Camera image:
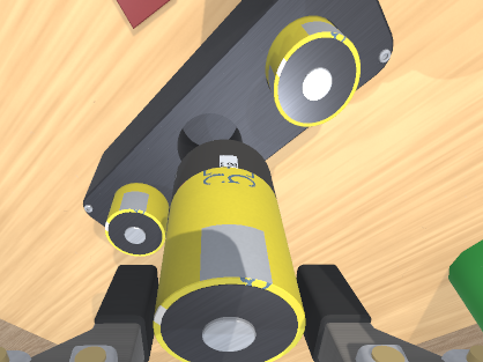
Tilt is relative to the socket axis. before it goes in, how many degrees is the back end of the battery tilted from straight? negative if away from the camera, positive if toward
+2°
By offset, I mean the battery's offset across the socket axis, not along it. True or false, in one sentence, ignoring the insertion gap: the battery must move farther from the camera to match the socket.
True, it must move farther from the camera.
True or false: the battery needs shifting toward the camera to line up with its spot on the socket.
False
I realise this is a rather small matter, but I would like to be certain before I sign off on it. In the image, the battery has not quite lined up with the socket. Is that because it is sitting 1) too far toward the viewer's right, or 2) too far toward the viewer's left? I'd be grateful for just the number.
1
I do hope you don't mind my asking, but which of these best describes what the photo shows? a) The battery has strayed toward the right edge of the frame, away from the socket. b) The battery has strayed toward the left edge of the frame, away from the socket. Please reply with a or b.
a
